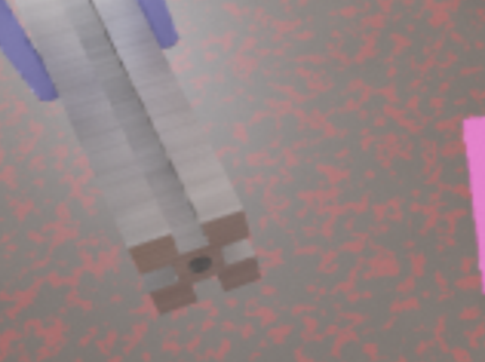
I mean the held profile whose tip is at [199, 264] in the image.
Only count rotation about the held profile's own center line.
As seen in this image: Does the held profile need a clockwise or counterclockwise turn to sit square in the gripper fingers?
Counterclockwise
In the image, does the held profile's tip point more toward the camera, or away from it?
Toward
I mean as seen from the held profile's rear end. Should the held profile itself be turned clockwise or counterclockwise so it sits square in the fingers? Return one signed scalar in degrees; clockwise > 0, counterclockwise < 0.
+6.4
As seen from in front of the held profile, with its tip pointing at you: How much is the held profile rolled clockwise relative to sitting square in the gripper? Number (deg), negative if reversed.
+6.4
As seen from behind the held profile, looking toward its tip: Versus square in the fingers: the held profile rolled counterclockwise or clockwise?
Counterclockwise
